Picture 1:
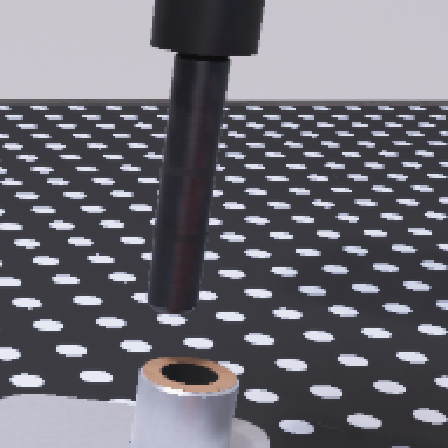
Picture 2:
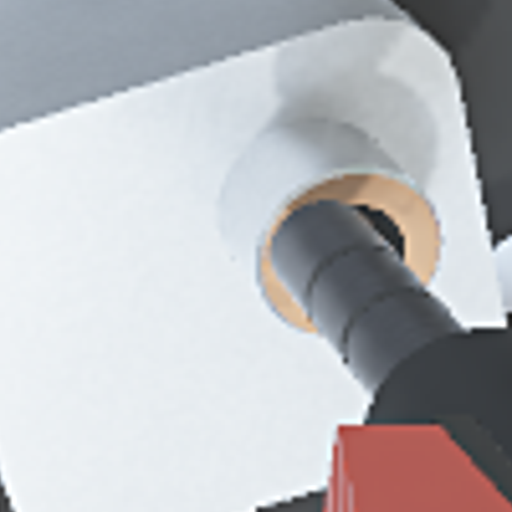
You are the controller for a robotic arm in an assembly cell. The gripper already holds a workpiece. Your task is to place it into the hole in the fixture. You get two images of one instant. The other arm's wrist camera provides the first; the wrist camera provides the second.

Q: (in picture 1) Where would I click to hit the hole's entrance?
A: (189, 374)
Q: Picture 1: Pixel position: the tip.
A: (171, 309)
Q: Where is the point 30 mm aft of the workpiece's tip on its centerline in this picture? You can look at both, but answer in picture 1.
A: (203, 48)
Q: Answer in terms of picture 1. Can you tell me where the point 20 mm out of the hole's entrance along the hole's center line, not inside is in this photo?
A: (213, 209)
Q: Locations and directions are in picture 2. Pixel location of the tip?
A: (316, 242)
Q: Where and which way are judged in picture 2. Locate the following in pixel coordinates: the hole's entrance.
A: (350, 255)
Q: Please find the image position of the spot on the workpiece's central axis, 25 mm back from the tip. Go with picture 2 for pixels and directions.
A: (444, 395)
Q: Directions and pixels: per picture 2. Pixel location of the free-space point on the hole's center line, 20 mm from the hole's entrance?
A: (453, 380)
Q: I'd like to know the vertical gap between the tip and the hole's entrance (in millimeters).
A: 6.2 mm
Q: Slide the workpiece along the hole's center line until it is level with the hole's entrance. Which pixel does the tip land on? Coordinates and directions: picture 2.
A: (288, 207)
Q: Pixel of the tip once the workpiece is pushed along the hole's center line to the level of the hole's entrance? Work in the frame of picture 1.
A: (165, 357)
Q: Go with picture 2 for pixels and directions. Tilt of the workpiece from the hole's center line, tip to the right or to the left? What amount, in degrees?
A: right, 1°
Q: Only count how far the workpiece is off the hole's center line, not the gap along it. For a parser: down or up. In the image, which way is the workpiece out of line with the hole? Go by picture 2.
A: up
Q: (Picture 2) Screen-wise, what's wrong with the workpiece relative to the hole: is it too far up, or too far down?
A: It's too far up on the screen.
